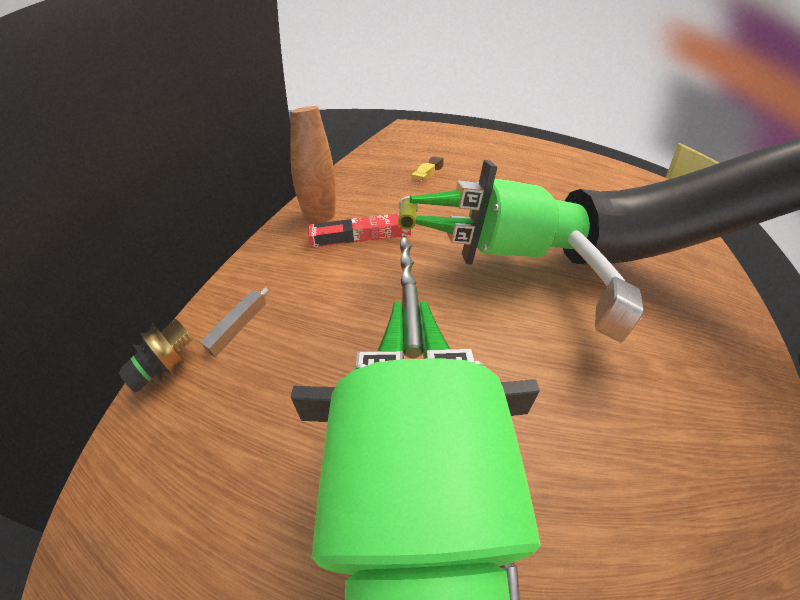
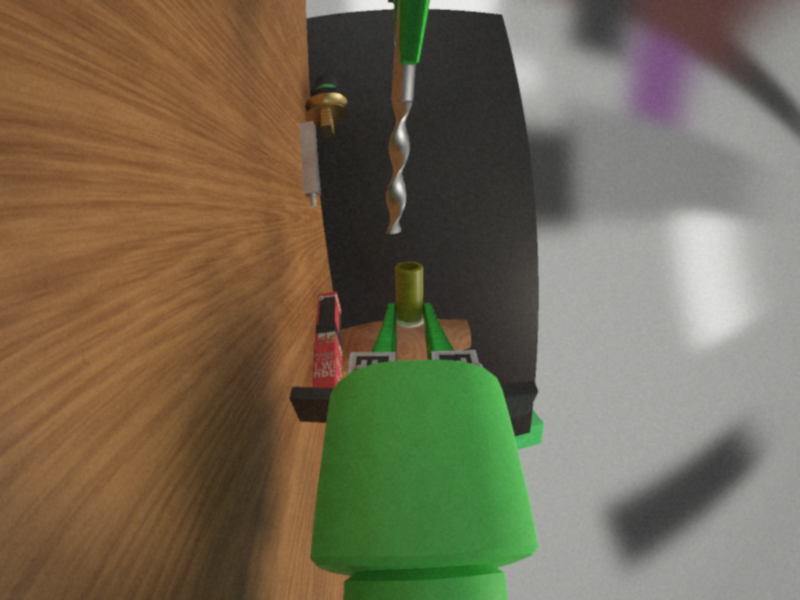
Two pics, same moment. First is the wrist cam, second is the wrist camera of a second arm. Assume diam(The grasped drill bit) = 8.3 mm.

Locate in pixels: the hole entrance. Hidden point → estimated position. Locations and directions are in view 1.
(406, 222)
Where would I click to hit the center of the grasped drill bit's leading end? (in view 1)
(406, 241)
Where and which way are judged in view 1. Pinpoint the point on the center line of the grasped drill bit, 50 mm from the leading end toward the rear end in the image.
(408, 284)
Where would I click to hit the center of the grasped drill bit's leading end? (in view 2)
(394, 231)
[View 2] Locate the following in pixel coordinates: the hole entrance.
(408, 266)
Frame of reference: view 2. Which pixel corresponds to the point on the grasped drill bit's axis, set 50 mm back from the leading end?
(401, 113)
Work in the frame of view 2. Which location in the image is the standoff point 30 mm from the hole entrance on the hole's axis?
(407, 200)
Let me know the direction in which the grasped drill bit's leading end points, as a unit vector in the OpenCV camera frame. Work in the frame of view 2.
[-0.06, 0.85, 0.52]
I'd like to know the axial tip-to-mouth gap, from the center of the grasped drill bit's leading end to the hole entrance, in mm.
16.5 mm
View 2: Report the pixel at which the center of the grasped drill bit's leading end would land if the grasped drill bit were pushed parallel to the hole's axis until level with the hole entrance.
(395, 267)
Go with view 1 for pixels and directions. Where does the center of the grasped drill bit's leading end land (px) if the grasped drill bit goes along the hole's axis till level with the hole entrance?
(407, 229)
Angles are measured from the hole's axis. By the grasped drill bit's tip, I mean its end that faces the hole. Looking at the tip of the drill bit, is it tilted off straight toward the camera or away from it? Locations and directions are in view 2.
Away
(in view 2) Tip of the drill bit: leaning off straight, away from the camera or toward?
Away
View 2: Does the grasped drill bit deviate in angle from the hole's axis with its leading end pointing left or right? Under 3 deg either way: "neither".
Left
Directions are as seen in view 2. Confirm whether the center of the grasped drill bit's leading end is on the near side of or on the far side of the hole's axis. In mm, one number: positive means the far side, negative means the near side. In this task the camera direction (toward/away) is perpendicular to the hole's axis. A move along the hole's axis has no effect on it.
-1.0
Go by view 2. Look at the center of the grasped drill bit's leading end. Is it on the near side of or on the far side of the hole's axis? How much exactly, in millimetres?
Near side, 1.0 mm
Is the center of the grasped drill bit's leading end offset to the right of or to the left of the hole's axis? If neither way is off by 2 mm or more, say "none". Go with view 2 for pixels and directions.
Left
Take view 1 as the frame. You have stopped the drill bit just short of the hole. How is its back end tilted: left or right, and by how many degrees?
Right, 4.4°
